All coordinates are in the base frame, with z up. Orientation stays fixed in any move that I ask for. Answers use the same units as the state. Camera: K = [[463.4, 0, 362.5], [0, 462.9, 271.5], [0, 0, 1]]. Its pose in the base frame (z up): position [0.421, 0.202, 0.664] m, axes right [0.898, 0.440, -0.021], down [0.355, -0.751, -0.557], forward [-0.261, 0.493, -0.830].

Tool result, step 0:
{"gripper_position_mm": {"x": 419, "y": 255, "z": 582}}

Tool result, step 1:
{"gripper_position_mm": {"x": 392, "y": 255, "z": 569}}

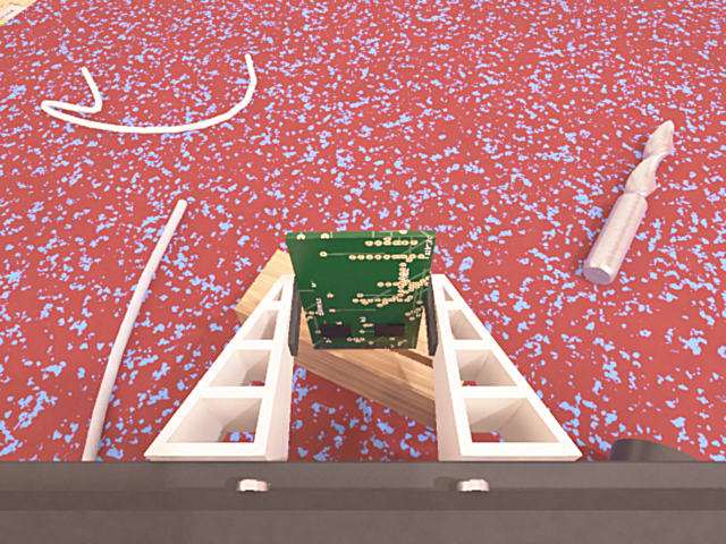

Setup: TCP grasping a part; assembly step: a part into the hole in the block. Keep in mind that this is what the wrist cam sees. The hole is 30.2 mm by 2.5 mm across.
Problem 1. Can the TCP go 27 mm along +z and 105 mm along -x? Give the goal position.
{"x": 287, "y": 255, "z": 596}
